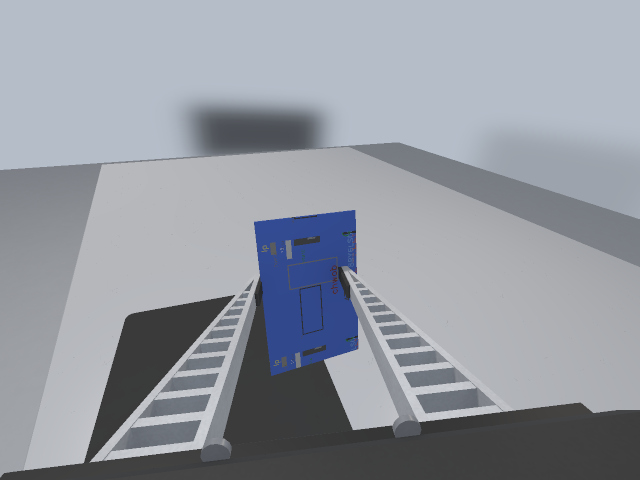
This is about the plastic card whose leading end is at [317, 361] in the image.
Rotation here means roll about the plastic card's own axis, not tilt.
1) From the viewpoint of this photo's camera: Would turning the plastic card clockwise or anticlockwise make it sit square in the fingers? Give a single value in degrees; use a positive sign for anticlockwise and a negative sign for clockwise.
-17
